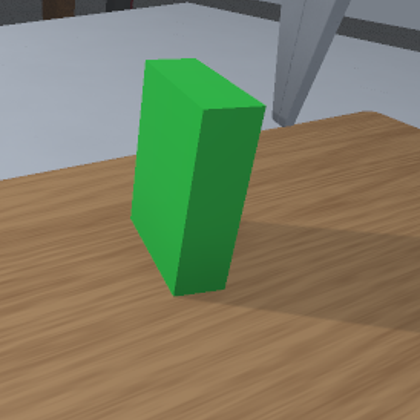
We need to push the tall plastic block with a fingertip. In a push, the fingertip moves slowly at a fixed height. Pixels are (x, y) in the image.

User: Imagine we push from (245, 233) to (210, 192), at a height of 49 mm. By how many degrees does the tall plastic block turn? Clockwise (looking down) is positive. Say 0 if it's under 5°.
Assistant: 0
